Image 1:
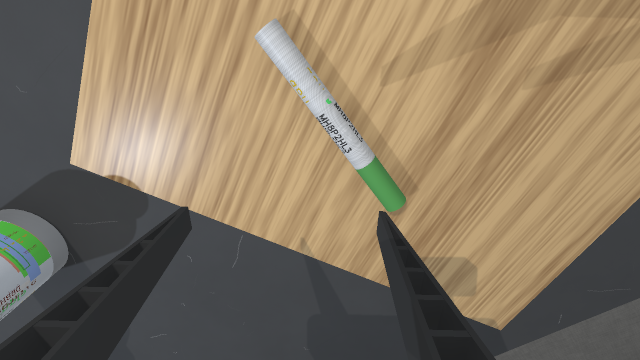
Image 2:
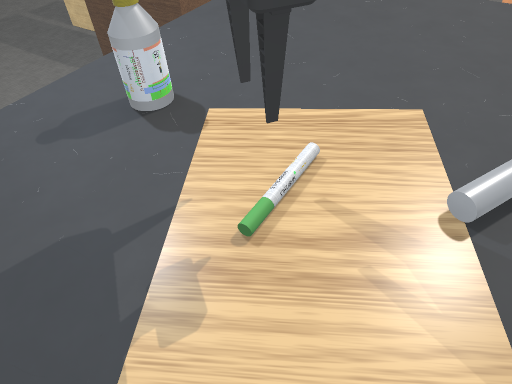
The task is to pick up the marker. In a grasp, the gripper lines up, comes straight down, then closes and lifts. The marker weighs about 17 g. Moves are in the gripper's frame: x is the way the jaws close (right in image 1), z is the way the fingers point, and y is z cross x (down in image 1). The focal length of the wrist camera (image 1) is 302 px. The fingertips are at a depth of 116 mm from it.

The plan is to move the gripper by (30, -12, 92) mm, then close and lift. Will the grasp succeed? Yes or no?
Yes

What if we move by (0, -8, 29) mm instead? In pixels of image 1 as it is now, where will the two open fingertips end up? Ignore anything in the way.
(212, 169) and (369, 172)

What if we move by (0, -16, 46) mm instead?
(221, 140) and (366, 144)

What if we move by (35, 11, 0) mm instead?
(281, 244) and (461, 248)

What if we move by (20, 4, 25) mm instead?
(257, 197) and (411, 200)
